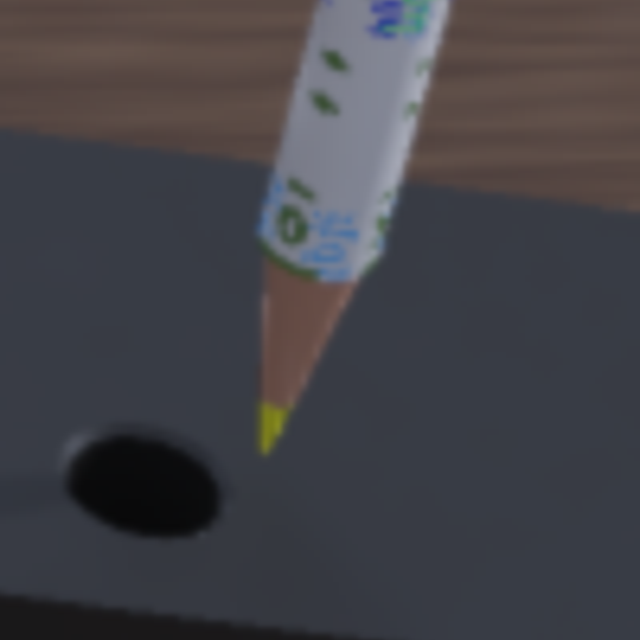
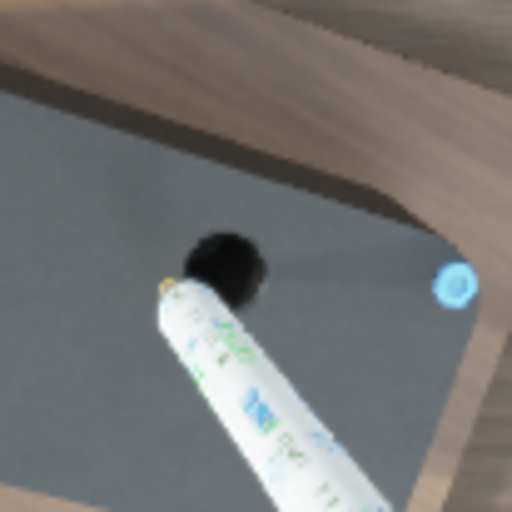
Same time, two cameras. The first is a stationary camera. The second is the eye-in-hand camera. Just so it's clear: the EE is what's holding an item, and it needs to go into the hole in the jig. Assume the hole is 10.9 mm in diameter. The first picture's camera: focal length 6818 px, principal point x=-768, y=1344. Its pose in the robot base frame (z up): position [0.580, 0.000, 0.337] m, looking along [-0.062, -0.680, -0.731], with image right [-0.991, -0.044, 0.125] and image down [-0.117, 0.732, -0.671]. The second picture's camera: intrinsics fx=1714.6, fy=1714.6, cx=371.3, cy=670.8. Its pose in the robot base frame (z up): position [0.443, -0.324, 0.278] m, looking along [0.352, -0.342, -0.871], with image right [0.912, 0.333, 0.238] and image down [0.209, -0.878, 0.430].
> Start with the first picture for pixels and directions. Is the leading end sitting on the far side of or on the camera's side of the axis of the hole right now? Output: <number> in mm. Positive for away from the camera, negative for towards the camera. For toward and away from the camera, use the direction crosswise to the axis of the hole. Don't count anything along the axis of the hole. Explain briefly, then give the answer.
The first picture: leading end at x=263, y=446, hole at x=145, y=480
The second picture: leading end at x=166, y=281, hole at x=226, y=273
Let g be the gap along the axis, d the offset away from the first picture's camera, and s the offset to the right in the first picture
s ≈ 7.0 mm
In the first picture it looks 4.3 mm out along the axis: 0.79 g + 0.62 d - 0.01 s = 4.3
In the second picture it looks -7.3 mm across the axis (right is positive): -0.92 d - 0.39 s = -7.3
Solving: g = 1.6 mm, d = 5.0 mm
Final answer: 5.0
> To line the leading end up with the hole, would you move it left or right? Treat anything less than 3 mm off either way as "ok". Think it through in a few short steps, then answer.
Leading end at x=263, y=446, hole at x=145, y=480
Gap along the axis ≈ 1.7 mm
Pushed straight in, it lands at x=257, y=465
Its miss has a component of 103.1 px right
Scale that way ≈ 14.64 px/mm
Offset = 103.1 / 14.64 = 7.0 mm
Final answer: Left
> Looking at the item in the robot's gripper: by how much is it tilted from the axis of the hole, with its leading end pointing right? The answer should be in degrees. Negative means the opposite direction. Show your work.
Leading end at x=263, y=446
30 mm back along its center line: x=357, y=97
If it were straight, that would be at x=371, y=95
The difference has a component of 12.9 px left
At about 15.37 px/mm, that's 12.9 / 15.37 = 0.8 mm
Its tail end leans asin(0.8 / 30) = 2° that way, so its leading end points right
Final answer: 2
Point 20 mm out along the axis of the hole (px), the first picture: x=213, y=250
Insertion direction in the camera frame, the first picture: [-0.13, 0.67, 0.73]
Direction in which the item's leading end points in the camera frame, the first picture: [-0.09, 0.66, 0.74]
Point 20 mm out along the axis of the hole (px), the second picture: x=251, y=308
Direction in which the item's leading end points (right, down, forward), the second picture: [-0.27, -0.42, 0.86]
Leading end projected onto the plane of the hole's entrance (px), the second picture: x=164, y=278
